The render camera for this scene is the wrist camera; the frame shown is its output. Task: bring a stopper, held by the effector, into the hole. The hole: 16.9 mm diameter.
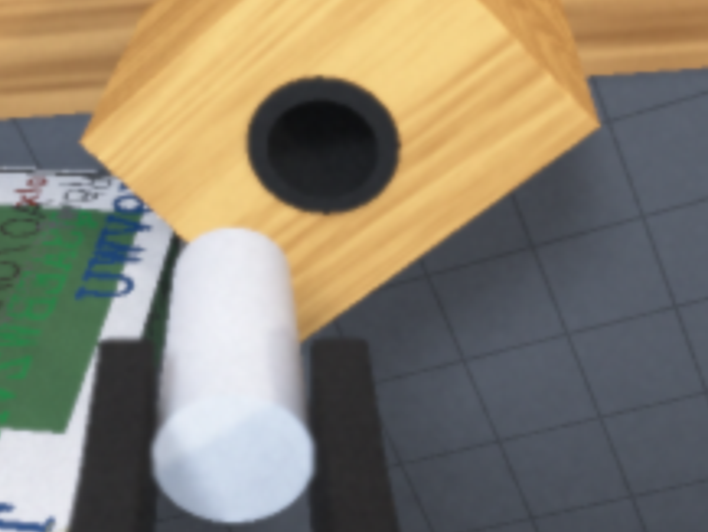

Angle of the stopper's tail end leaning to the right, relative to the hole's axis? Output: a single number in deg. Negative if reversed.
7.3
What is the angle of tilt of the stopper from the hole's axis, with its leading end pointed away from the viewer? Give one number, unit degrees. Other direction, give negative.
1.0
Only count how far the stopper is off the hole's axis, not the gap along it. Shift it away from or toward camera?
Toward
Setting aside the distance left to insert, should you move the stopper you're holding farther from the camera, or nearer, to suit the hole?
Nearer
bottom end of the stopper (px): (232,278)
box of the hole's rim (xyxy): [267, 99, 378, 197]
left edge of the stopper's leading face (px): (174,271)
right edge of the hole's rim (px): (377,159)
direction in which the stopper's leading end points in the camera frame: [0.00, -0.36, 0.93]
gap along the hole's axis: 28.8 mm
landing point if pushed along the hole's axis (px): (256,165)
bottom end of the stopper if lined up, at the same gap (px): (309,260)
